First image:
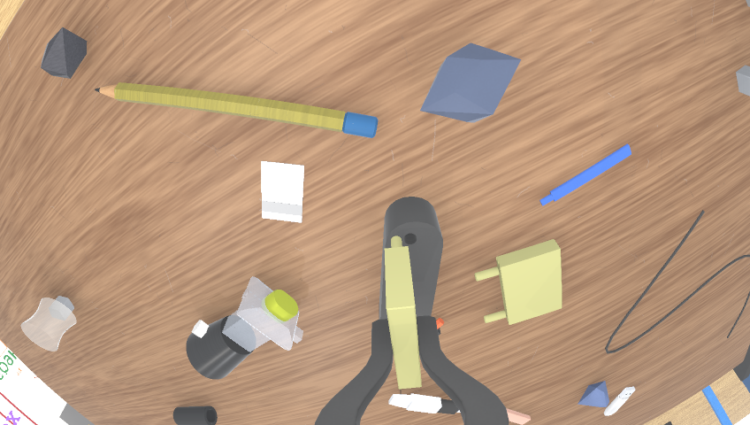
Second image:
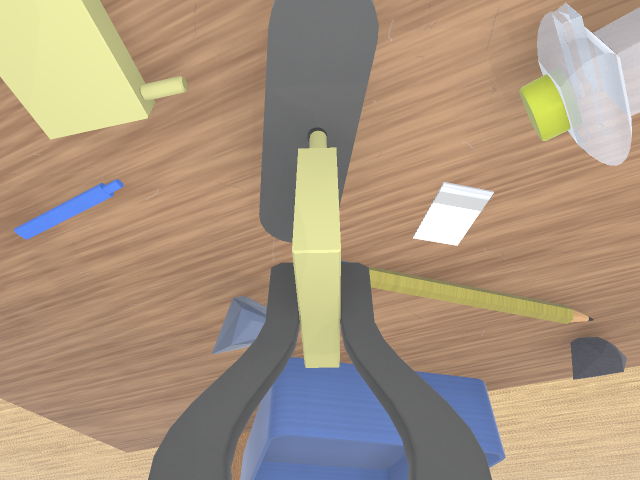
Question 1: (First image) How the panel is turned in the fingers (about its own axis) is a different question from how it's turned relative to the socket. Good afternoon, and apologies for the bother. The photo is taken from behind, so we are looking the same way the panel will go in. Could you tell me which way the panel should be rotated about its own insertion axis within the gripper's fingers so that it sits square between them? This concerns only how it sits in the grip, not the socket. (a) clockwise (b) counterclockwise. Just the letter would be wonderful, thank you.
a

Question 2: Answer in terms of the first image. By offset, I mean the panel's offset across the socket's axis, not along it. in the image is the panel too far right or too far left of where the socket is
too far left

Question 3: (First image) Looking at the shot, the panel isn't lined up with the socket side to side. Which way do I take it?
Right

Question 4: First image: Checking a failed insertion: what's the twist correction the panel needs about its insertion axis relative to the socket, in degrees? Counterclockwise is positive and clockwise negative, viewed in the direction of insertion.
-10°

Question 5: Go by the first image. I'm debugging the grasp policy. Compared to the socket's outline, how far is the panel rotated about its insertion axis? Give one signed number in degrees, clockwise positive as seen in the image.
-10°
